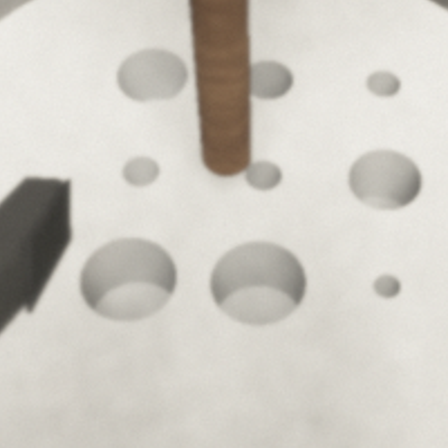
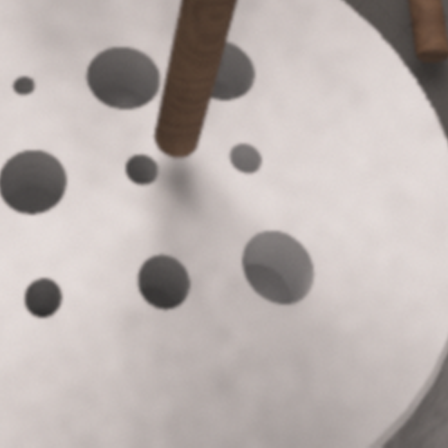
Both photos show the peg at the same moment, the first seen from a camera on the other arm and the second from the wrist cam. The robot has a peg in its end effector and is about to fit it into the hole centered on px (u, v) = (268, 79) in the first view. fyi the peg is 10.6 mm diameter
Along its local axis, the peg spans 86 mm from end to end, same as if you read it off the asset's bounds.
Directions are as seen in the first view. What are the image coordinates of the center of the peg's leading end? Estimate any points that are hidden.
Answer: (226, 157)
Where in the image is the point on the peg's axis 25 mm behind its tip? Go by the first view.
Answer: (223, 88)
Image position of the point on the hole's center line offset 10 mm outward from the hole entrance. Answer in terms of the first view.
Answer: (268, 51)
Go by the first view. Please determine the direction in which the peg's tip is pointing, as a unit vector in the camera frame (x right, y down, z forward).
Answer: [-0.05, 0.53, 0.84]
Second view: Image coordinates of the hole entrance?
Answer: (163, 281)
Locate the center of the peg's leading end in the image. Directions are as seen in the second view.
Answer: (175, 140)
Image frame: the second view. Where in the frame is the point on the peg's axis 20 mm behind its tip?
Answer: (187, 89)
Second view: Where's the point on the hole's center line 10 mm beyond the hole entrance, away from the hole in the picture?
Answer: (170, 262)
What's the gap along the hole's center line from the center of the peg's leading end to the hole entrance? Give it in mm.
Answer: 9 mm
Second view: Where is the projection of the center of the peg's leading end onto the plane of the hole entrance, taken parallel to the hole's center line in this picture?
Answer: (170, 158)
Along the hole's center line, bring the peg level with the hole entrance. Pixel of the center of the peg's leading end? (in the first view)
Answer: (227, 181)
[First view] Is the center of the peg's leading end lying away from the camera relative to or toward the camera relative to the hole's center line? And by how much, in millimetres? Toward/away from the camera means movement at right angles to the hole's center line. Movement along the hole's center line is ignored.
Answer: 28 mm toward
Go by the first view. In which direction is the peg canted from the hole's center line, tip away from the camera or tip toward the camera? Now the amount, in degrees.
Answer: 3° away
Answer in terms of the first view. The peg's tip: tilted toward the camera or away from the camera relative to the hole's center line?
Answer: Away
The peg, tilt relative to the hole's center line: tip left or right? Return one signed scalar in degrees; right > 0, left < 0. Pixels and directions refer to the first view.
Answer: 0
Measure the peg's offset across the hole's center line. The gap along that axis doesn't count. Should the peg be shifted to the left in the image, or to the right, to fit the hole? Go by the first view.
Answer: It should be shifted to the right.
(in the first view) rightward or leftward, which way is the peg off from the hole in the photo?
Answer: leftward
